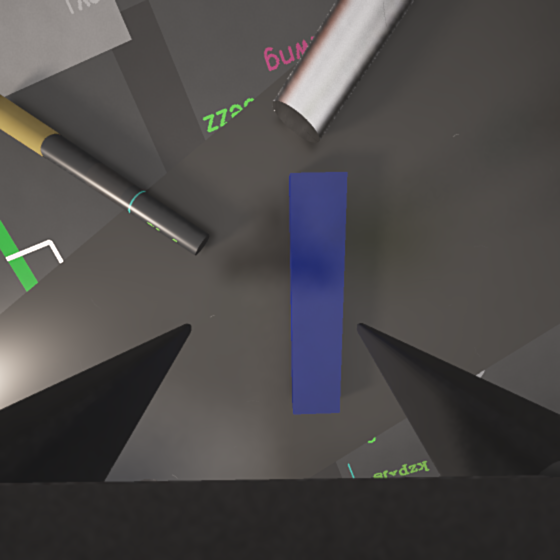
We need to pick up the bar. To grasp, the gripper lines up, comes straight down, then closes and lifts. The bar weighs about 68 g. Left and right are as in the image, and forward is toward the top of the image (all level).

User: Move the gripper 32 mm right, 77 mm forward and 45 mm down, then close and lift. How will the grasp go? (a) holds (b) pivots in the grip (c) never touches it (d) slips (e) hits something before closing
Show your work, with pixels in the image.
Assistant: Open fingertips: (258, 178) and (395, 179)
Their height above the table: 8 mm
Way in: clear.
The fingers overlap it by 6 mm from their tips.
Width at the pads: 33 mm
Once gripped, the pads press on it head-on.
Weight: about 68 g
Center of mass: (315, 302), 78 mm horizontally from the middle of where it's gripped
The pads can hold that.
Answer: a
